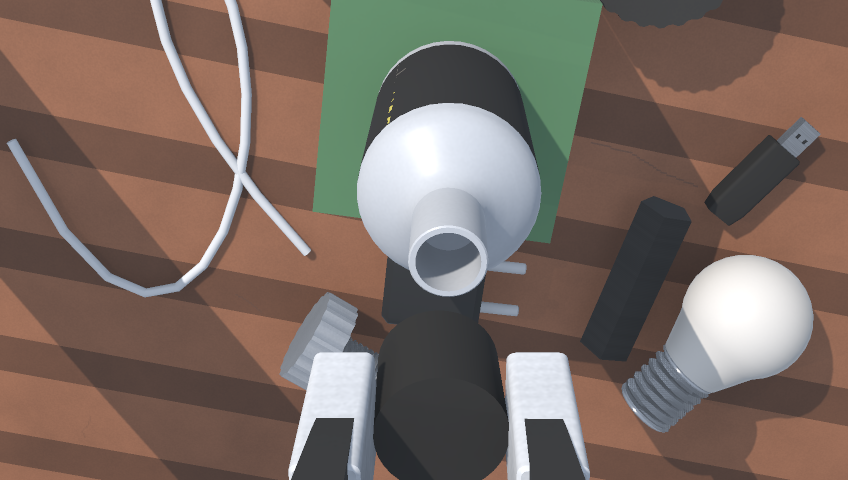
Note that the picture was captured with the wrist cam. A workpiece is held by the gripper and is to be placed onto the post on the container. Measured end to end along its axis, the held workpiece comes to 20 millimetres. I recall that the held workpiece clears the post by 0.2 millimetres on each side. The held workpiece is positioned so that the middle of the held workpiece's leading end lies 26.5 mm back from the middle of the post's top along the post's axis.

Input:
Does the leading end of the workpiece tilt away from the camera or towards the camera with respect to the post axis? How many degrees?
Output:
Away, 2.6°

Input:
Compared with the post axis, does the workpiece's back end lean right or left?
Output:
Right

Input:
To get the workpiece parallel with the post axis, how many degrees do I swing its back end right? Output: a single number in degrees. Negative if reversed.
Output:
-2.2

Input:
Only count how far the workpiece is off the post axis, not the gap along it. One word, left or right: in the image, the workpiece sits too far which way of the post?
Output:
left

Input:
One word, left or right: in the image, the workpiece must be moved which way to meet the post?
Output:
right

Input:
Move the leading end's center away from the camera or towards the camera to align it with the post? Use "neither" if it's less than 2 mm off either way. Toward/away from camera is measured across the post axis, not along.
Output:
Towards

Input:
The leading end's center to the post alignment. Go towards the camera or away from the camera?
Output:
Towards
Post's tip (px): (448, 262)
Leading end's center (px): (437, 362)
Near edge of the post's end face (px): (448, 226)
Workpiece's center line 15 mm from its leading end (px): (440, 416)
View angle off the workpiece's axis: 31.3°
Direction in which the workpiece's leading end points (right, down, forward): [-0.01, -0.40, 0.92]
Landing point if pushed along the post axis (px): (439, 283)
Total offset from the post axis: 4.6 mm
